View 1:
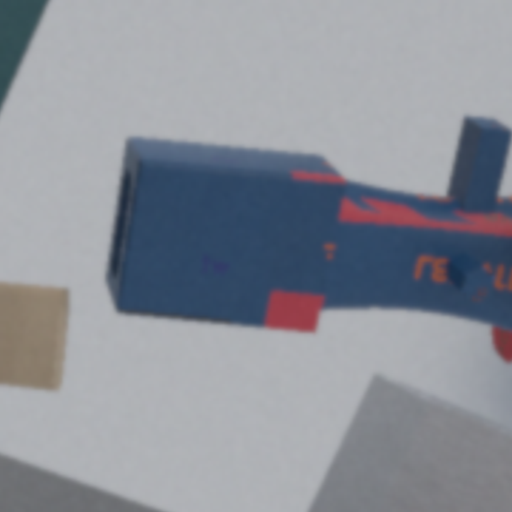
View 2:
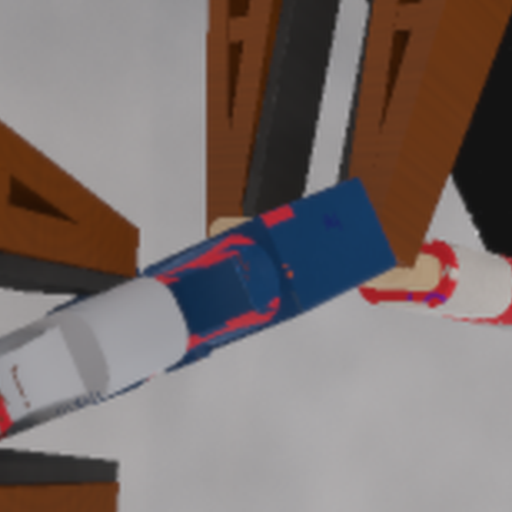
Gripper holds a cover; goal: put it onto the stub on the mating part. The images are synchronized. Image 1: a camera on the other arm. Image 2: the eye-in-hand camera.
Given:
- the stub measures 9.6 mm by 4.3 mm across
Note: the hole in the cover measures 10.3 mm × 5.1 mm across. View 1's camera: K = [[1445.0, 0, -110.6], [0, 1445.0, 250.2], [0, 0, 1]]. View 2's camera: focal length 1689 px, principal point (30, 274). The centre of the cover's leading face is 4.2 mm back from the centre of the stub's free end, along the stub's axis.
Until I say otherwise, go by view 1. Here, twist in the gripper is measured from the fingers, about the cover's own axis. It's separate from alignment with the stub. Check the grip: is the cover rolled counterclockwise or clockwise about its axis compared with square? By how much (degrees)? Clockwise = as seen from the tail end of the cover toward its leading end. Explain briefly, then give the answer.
Across its leading end, its midline runs from (109, 298) to (132, 146)
Square in the fingers, that would run from (113, 303) to (127, 144)
So it's rolled about 21° counterclockwise
=> Counterclockwise, 21 deg
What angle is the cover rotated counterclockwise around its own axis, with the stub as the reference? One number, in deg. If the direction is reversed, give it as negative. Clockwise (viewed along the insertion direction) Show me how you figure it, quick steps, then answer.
Across its leading end, its midline runs from (109, 298) to (132, 146)
Matched to the stub, that would run from (113, 303) to (127, 144)
So it's rolled about 21° counterclockwise
=> 21
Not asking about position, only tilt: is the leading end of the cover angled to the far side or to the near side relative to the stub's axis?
Near side
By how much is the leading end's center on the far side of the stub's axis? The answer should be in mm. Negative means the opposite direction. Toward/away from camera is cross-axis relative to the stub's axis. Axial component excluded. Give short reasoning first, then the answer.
View 1: leading end at (120, 223), stub at (61, 339)
View 2: leading end at (319, 246), stub at (246, 238)
Let g be the gap along the axis, d the offset away from view 1's camera, and s the offset downward in view 1
s ≈ -11.1 mm
In view 1 it looks 4.3 mm out along the axis: 0.98 g + 0.21 d + 0.01 s = 4.3
In view 2 it looks -0.8 mm across the axis (down is positive): 0.98 d + 0.2 s = -0.8
Solving: g = 4.2 mm, d = 1.4 mm
=> 1.4
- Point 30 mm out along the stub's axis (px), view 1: (407, 375)
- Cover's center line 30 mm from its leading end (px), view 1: (445, 255)
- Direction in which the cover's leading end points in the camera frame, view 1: [-1.00, -0.10, 0.00]
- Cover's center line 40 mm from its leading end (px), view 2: (75, 355)
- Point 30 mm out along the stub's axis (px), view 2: (71, 200)
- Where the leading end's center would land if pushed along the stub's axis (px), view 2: (340, 250)
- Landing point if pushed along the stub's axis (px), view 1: (75, 220)
